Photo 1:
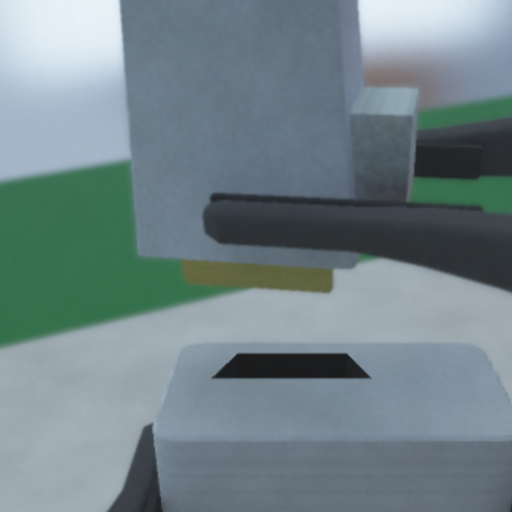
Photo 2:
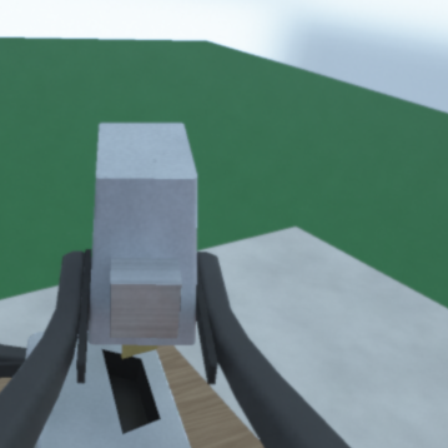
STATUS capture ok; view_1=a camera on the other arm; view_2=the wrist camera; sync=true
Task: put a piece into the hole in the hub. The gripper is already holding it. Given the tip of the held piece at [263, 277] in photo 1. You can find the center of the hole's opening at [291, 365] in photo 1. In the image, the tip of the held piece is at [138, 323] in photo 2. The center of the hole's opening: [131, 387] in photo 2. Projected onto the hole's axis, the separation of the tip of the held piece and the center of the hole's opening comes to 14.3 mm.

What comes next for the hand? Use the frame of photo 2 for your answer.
Swing the piece's tail end 9° right, pivoting on its tip. Roll it 11° counterclockwise, as seen from its tail end. Move the piece 2 mm right and 4 mm towards the camera. Then guide it straight in.
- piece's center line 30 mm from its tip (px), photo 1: [247, 52]
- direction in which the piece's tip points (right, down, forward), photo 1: [0.03, 0.78, 0.62]
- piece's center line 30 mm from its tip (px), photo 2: [142, 194]
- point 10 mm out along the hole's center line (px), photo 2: [139, 352]
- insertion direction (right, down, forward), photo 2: [-0.15, 0.84, 0.52]
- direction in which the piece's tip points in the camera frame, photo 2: [0.01, 0.85, 0.52]
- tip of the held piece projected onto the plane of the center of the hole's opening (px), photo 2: [126, 374]
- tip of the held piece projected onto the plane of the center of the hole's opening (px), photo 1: [265, 365]
